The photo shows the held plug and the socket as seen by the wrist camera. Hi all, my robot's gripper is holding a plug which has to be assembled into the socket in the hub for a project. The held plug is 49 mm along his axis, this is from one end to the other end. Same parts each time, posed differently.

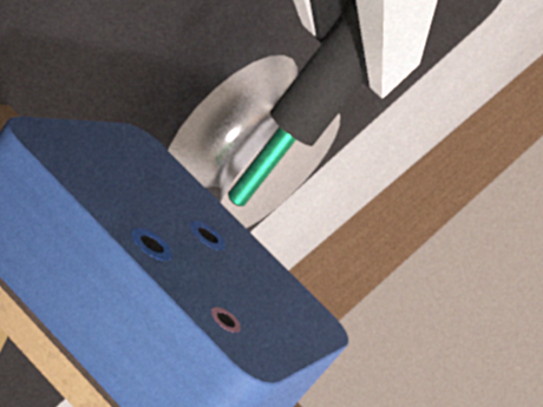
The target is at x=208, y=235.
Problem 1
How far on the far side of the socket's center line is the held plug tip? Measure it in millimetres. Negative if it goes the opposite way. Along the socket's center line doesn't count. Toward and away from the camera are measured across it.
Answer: 0.0
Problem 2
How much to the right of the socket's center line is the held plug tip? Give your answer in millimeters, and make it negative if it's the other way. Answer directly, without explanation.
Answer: 0.0
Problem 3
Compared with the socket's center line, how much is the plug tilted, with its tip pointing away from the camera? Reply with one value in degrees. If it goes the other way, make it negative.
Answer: 0

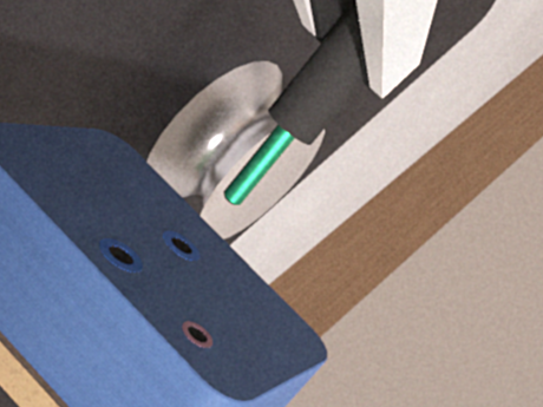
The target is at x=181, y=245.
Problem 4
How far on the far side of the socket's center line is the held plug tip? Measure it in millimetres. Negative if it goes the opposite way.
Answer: 5.1
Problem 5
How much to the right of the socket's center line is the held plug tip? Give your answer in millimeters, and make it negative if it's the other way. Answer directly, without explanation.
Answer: 1.8
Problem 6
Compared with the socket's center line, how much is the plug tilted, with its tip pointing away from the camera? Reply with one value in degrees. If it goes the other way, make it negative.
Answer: -1

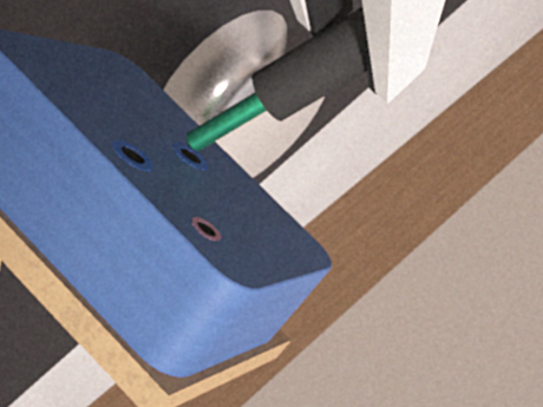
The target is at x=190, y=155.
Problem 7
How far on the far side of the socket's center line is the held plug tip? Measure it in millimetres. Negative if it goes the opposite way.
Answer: -1.1
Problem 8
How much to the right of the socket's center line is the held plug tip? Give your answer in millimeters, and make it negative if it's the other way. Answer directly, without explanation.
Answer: -1.3
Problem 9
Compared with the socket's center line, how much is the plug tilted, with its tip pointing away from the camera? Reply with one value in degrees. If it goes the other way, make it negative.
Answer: 8

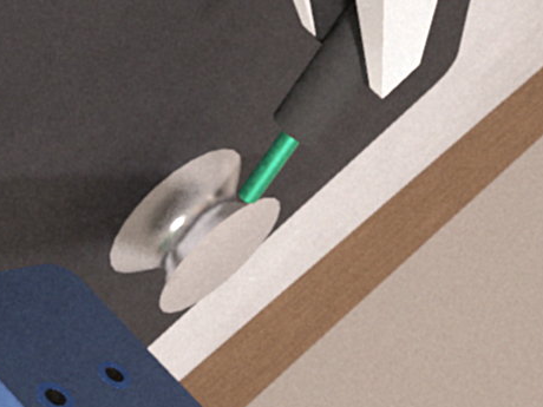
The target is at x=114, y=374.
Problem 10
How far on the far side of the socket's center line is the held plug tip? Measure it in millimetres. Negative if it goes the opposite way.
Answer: -3.1
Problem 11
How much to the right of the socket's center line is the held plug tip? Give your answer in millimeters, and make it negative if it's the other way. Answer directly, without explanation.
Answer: -1.0
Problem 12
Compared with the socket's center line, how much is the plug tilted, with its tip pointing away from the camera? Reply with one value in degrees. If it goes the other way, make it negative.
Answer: 7

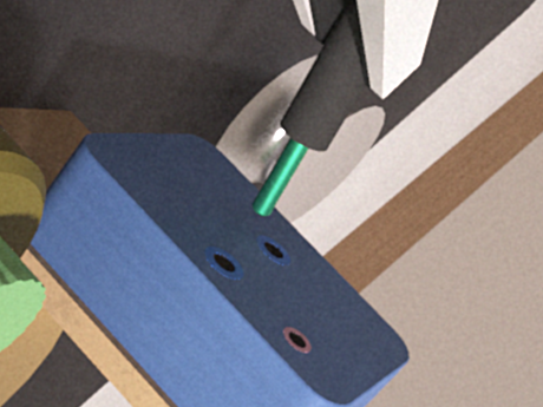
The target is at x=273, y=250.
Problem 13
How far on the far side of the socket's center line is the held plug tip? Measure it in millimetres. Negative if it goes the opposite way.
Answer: 2.4
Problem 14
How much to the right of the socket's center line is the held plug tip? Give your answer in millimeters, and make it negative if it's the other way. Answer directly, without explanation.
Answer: -6.8
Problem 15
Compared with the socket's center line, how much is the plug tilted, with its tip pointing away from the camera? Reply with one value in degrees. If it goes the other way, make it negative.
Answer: 4

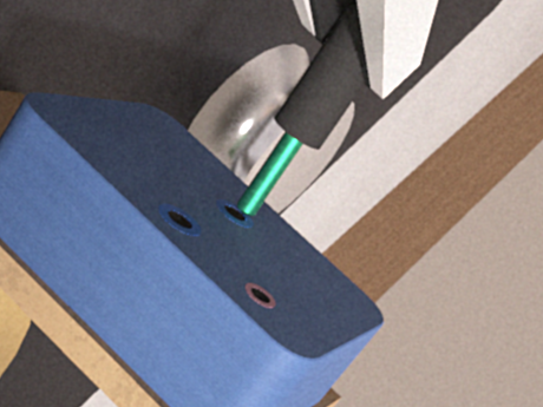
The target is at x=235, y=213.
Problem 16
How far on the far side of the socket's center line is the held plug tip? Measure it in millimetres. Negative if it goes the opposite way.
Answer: 3.4
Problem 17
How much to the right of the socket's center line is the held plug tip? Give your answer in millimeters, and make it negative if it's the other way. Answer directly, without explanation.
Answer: 1.1
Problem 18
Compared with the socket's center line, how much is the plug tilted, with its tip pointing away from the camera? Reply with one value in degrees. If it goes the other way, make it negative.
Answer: -1

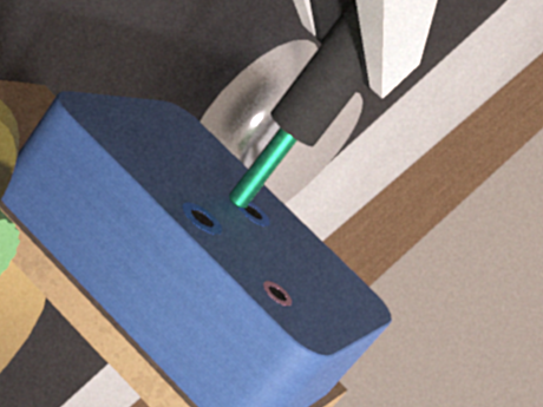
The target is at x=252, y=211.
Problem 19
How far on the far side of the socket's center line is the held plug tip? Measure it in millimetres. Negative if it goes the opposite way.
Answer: -2.1
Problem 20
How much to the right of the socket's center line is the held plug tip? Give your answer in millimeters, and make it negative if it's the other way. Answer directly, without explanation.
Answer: -3.5
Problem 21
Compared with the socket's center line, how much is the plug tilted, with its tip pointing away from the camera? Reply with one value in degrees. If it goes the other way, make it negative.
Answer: 0

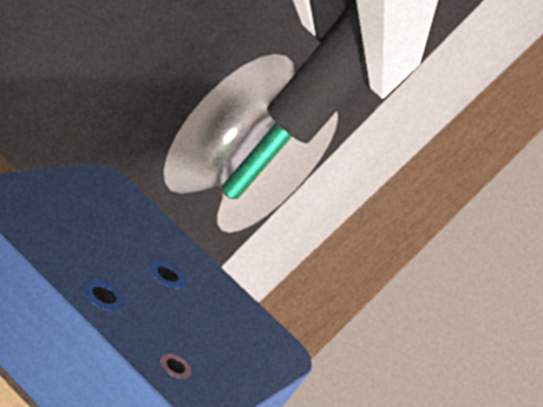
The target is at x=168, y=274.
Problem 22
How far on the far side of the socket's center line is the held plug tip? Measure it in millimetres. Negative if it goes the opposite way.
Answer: 0.1
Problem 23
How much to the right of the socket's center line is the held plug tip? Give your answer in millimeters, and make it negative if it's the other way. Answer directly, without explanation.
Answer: 1.2
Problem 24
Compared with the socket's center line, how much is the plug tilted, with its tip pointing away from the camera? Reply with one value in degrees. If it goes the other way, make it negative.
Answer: -3
